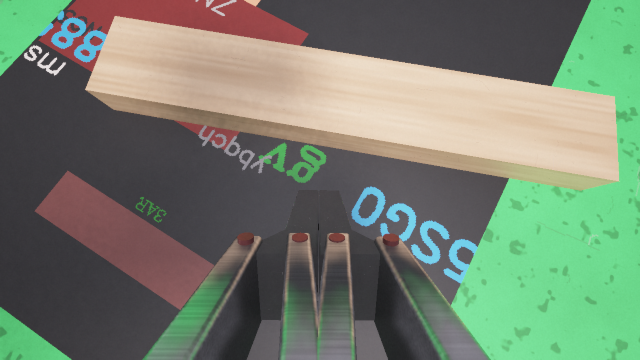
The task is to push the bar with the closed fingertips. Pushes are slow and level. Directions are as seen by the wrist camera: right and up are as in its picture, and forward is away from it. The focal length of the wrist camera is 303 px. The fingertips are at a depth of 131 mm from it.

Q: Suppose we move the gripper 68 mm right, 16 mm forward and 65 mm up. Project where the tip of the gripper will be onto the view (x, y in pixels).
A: (458, 77)

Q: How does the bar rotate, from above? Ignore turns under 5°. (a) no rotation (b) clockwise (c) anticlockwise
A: c

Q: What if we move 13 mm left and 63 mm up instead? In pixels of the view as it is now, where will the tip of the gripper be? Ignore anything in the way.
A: (287, 70)

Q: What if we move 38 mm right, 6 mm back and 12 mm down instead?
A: (409, 246)

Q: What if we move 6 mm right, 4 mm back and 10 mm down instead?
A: (333, 238)

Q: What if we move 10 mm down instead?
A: (318, 238)
